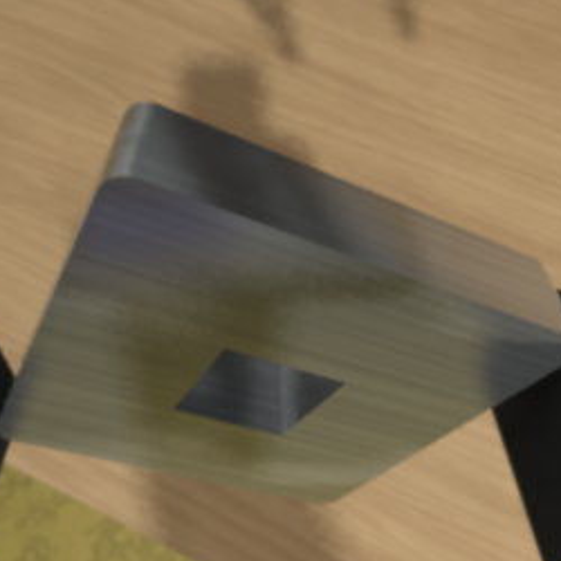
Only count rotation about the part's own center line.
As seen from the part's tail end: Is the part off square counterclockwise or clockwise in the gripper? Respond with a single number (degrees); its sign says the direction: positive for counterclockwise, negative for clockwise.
-27
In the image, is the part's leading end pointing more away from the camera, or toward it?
away
